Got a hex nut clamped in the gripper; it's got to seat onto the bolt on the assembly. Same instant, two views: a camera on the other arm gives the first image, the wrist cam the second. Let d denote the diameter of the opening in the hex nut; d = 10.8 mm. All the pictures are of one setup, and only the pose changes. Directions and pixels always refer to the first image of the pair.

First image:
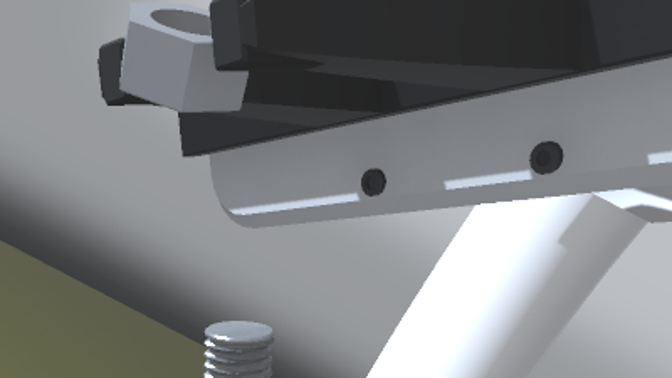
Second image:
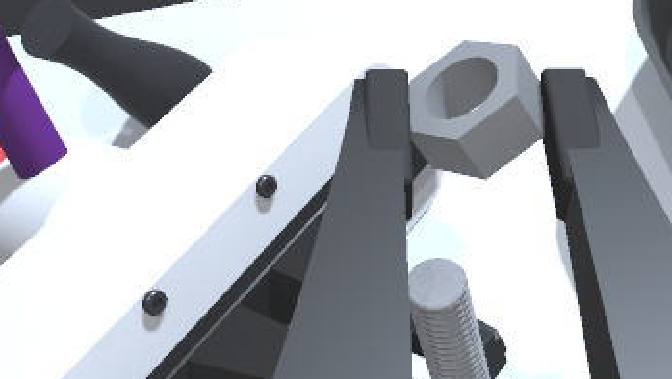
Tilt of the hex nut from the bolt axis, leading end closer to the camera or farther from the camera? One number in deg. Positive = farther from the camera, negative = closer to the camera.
15

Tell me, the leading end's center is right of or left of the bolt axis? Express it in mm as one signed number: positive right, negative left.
-9.0

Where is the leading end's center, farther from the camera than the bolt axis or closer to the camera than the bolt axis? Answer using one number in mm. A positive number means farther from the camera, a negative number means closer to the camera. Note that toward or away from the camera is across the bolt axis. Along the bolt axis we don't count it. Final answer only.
8.4

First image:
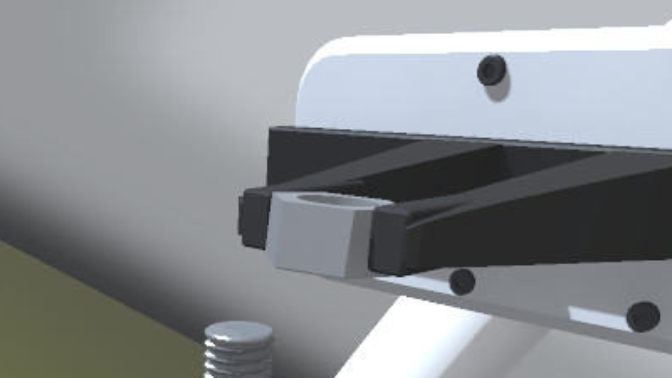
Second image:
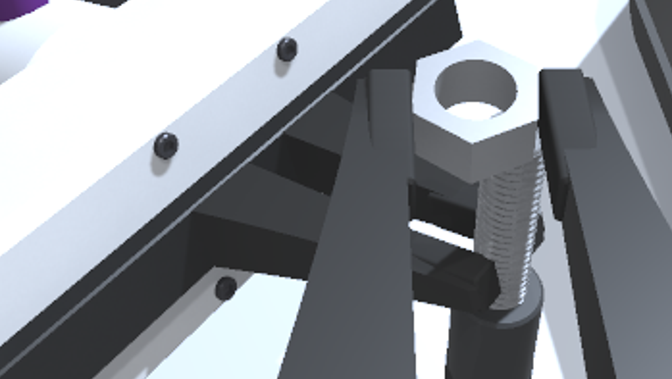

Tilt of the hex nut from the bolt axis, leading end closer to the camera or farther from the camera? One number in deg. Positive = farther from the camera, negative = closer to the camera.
-1

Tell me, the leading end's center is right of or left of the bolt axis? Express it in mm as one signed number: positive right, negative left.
11.5
